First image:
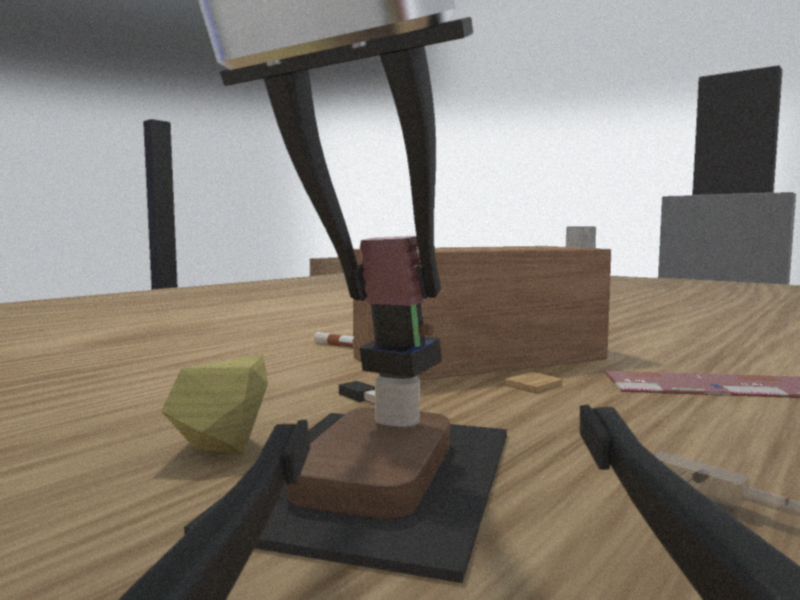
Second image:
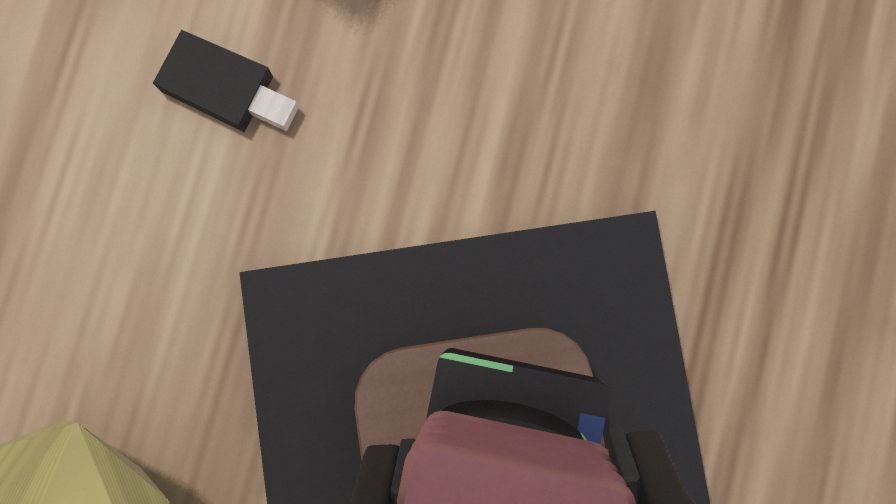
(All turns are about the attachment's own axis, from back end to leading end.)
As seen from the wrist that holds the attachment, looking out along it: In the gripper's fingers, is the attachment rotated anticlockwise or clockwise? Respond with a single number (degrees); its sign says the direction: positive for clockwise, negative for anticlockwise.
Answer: 15
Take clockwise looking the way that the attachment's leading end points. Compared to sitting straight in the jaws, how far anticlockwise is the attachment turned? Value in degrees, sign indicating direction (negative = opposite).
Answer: -15
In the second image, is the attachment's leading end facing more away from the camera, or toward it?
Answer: away
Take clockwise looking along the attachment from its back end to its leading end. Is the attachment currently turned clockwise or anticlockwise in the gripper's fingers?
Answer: clockwise
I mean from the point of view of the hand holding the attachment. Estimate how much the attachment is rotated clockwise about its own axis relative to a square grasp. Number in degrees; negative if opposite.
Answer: 15
